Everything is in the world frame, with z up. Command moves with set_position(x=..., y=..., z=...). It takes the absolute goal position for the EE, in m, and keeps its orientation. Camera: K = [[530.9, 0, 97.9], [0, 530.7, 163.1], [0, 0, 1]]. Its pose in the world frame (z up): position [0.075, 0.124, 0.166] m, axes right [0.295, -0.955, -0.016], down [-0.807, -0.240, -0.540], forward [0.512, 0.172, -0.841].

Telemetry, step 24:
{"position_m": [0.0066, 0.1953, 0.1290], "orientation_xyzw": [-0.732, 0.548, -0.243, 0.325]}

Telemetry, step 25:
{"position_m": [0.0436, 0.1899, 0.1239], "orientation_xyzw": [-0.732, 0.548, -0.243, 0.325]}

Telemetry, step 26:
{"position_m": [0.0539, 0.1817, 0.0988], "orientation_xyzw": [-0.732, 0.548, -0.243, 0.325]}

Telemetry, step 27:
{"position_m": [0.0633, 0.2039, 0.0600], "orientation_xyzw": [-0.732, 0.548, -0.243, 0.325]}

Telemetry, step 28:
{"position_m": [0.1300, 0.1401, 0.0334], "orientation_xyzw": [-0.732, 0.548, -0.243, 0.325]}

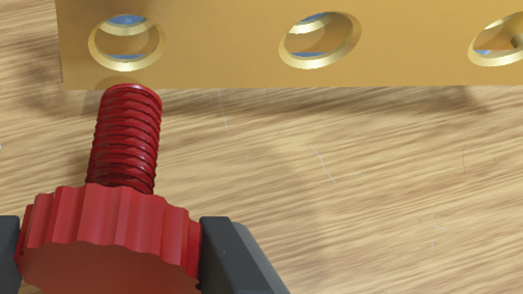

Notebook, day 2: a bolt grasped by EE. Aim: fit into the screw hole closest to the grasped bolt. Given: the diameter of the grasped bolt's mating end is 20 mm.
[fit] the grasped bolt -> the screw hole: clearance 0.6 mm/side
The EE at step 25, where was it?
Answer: [0.0436, 0.1899, 0.1239]
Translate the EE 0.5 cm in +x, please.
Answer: set_position(x=0.1350, y=0.1401, z=0.0334)
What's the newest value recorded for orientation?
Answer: [-0.732, 0.548, -0.243, 0.325]
